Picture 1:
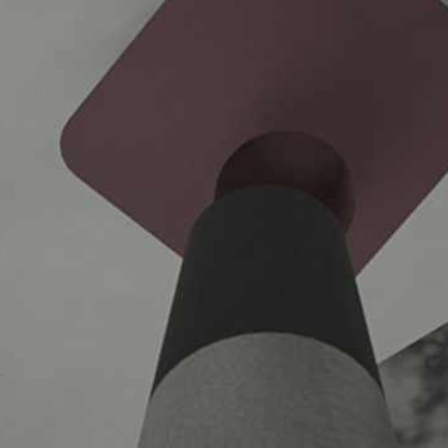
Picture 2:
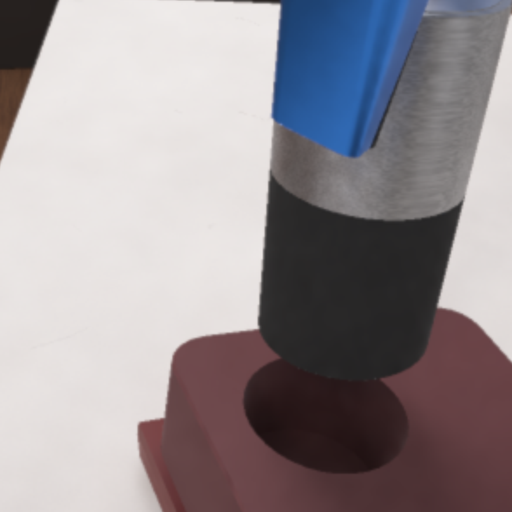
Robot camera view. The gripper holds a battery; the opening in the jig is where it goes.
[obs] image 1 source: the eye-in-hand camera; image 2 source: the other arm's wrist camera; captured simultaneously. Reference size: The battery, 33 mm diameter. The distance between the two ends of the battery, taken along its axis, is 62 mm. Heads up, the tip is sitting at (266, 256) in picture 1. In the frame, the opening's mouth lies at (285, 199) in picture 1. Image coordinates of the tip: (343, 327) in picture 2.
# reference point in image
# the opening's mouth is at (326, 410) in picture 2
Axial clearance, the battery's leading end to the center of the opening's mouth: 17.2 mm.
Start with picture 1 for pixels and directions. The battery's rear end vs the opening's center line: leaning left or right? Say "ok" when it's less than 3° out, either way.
ok
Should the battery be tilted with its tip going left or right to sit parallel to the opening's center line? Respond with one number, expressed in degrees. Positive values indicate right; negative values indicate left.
0.5
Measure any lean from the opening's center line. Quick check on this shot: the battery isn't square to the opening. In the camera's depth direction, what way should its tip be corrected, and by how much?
Away from the camera, 6.4°
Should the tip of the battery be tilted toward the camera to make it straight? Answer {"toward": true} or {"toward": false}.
{"toward": false}
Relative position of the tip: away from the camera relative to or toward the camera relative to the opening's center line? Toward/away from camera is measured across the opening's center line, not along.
away
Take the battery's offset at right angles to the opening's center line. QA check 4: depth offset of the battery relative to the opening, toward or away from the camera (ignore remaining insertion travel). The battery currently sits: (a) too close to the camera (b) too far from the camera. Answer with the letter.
b
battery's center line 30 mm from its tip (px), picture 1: (267, 422)
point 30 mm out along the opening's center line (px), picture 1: (291, 289)
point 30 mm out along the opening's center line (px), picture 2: (364, 289)
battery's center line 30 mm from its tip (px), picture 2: (366, 182)
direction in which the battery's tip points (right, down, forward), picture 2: [-0.09, 0.76, 0.65]
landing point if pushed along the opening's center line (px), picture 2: (323, 392)
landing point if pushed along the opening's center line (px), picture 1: (267, 210)
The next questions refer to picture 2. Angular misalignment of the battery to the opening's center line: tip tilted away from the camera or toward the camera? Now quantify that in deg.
toward, 0.8°
